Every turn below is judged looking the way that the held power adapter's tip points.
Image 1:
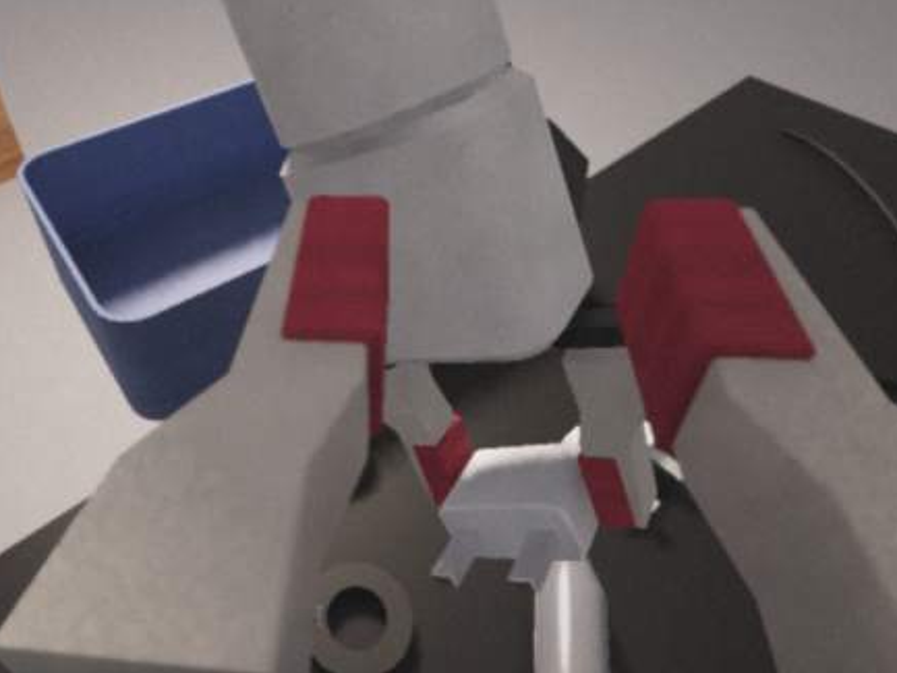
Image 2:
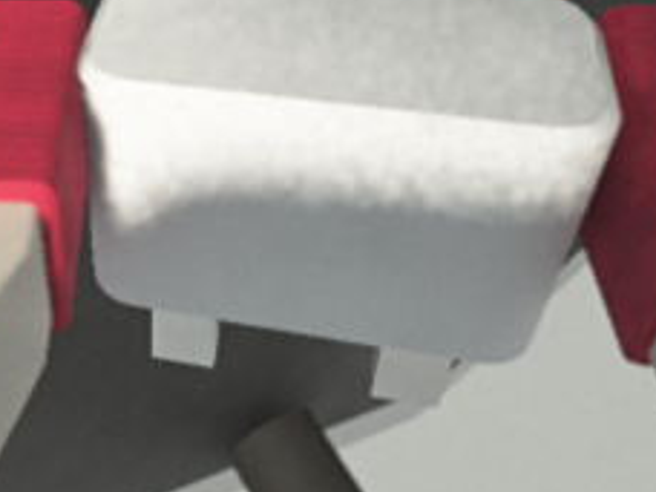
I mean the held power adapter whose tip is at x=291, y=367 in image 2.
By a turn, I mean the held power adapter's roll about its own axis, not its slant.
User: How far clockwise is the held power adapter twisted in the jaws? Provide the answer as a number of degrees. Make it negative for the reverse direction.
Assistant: 9
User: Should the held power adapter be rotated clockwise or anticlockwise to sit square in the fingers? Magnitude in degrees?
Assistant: anticlockwise, 9°
